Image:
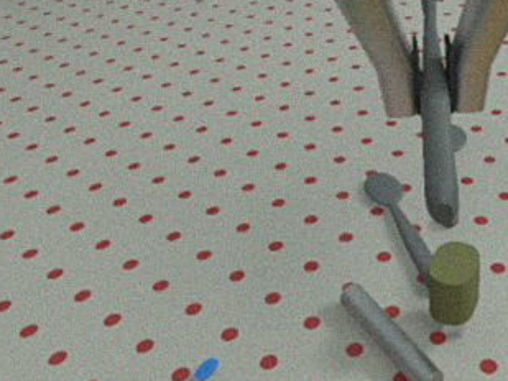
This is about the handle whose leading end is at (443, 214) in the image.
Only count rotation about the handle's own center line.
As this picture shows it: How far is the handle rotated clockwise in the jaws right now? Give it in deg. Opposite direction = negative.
-5
